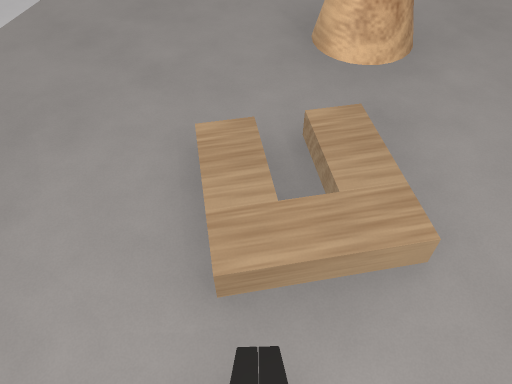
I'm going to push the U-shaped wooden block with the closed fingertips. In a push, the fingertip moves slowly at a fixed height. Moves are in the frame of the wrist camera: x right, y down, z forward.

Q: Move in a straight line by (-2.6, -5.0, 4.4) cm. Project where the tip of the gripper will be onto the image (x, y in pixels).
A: (194, 202)

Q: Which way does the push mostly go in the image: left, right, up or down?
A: up

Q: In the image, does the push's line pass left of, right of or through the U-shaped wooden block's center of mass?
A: Left of it

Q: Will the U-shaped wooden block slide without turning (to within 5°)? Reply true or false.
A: false
